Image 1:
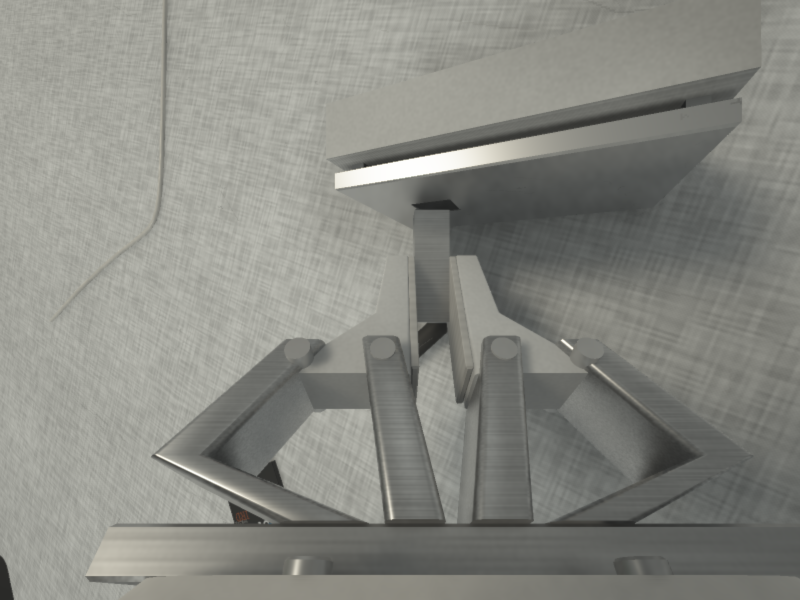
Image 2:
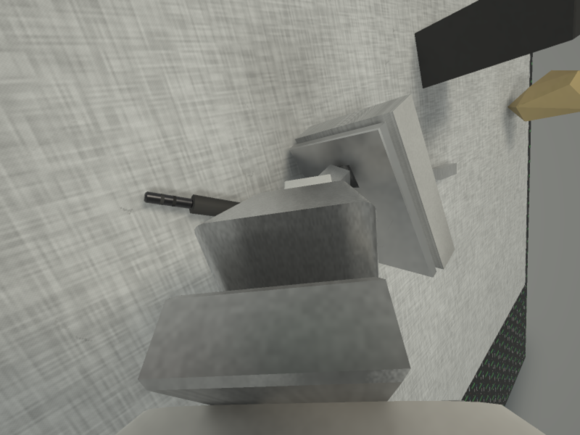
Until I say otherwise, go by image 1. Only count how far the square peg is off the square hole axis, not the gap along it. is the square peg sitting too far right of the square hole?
no
